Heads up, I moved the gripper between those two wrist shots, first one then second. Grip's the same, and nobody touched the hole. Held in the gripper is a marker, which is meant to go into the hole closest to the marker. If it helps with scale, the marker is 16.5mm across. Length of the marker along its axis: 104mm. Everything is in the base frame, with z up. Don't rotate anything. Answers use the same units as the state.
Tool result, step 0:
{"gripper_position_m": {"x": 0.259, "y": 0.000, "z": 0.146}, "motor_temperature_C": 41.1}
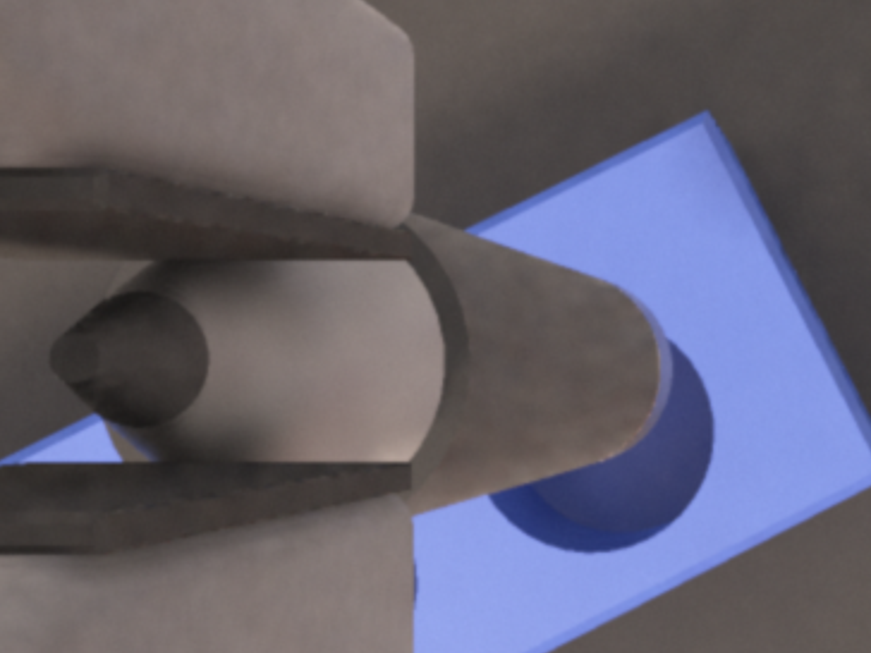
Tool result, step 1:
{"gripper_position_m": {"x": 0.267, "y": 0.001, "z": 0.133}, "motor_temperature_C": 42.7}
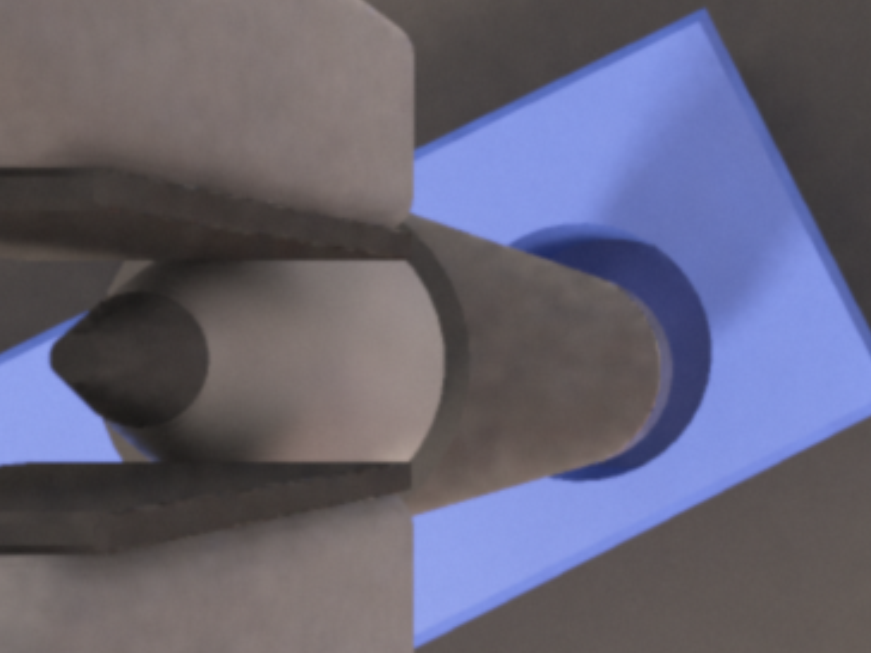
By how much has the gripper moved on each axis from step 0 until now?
{"x": 0.008, "y": 0.001, "z": -0.013}
